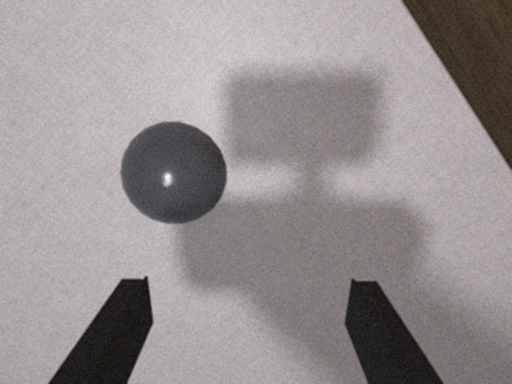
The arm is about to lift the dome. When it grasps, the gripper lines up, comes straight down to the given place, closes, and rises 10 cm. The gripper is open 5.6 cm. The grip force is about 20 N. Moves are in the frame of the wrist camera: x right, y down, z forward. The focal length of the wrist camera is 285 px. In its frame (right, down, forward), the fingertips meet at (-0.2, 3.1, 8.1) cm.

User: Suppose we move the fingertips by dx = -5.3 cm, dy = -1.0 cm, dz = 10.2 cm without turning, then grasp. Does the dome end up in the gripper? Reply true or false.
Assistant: false

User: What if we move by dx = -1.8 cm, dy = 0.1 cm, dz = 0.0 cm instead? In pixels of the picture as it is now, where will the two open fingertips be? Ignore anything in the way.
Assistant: (87, 303) and (284, 305)

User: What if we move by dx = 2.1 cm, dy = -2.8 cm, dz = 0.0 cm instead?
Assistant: (226, 199) and (421, 202)

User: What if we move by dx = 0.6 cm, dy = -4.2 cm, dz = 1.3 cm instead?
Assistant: (184, 156) and (353, 159)

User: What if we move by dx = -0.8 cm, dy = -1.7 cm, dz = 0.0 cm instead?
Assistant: (124, 239) and (320, 241)
